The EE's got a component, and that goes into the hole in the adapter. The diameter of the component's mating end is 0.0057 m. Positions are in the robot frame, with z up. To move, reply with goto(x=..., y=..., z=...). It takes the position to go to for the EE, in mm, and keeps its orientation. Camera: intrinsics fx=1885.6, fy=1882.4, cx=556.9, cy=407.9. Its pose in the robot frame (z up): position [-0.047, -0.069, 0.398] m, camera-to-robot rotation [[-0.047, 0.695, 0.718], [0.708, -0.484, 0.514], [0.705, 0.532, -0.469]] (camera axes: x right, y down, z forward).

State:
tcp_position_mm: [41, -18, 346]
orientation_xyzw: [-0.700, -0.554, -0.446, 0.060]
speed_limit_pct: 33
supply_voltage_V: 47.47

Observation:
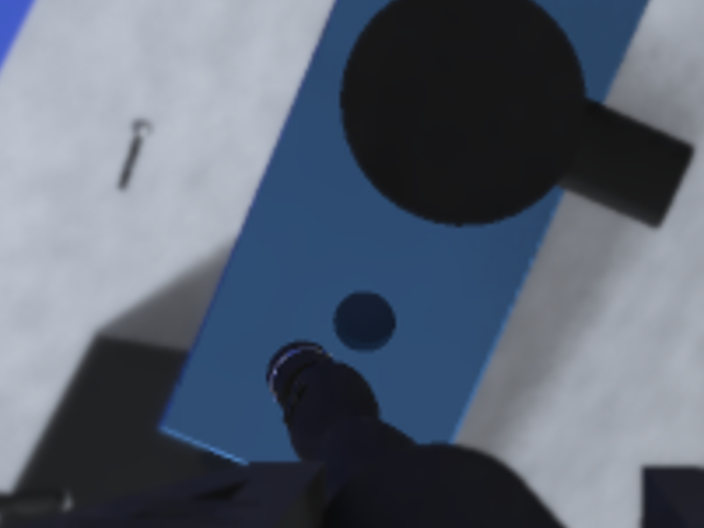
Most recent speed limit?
33%
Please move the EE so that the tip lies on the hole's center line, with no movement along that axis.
goto(x=41, y=-15, z=349)
